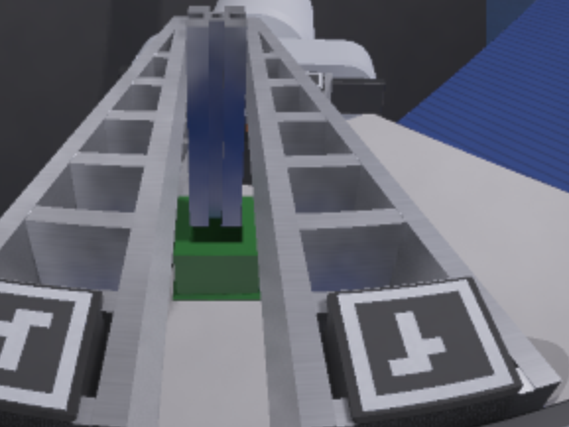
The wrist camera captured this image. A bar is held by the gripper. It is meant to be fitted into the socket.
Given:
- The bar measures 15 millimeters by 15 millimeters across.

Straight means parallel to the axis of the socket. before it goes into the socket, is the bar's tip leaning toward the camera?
yes

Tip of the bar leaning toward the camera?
Yes

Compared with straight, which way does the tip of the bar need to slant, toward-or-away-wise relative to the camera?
Away from the camera
